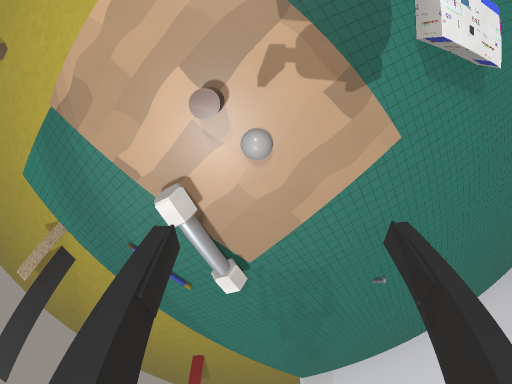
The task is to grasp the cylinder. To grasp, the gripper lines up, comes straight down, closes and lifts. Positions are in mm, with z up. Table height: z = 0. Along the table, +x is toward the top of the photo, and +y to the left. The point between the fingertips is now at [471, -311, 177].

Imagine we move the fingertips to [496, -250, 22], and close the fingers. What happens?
It's held firmly, and lifts cleanly.

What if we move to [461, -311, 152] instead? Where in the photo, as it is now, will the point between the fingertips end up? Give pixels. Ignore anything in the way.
[278, 217]

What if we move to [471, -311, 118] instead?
[275, 168]
